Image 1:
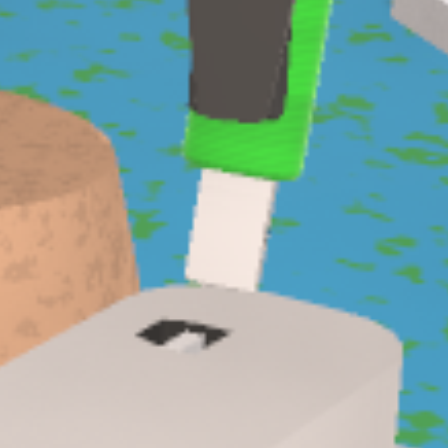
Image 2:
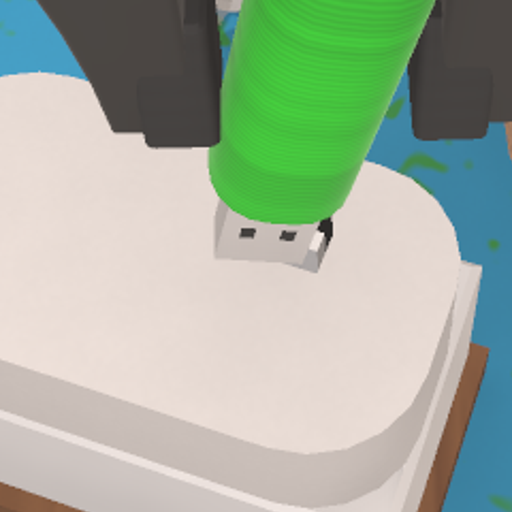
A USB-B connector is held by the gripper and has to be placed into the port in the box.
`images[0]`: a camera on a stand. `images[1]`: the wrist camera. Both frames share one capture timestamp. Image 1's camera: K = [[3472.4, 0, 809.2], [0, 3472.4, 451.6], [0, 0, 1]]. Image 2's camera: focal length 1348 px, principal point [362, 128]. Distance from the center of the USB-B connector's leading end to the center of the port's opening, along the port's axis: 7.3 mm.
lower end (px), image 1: [221, 282]
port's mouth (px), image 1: [181, 335]
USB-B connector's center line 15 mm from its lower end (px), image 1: [246, 139]
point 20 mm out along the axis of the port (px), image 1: [193, 153]
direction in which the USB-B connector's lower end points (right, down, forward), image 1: [-0.19, 0.97, 0.17]
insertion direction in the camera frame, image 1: [-0.13, 0.92, 0.37]
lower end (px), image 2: [258, 226]
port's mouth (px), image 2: [289, 228]
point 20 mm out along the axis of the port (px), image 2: [282, 107]
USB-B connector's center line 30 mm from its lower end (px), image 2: [320, 41]
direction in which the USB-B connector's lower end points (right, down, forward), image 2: [-0.22, 0.51, 0.83]
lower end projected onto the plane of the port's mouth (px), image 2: [262, 266]
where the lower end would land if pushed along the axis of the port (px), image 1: [217, 348]
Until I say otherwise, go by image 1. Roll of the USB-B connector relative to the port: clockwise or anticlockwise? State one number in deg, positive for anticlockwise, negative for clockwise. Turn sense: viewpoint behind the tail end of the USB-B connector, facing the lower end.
21
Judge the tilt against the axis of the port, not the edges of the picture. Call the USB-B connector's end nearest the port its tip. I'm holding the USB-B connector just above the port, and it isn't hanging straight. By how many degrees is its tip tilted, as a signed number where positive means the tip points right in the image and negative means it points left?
-6°
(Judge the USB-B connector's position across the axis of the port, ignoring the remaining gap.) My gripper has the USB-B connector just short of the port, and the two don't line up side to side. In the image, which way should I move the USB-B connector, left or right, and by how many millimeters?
Left, 3.8 mm
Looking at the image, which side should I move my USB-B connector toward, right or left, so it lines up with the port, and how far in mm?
Left, 3.8 mm
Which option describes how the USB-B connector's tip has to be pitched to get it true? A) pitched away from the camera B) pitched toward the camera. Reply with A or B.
A
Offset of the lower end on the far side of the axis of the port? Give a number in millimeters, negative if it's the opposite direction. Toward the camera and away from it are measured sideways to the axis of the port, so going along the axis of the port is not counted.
-3.1
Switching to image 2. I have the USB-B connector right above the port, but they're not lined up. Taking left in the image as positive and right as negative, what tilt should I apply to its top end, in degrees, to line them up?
11°
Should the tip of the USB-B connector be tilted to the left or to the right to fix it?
The tip should be tilted to the right.
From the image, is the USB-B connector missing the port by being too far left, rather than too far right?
Yes
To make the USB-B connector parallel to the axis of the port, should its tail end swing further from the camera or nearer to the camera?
further
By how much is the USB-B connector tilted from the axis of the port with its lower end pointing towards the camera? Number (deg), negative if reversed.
-5
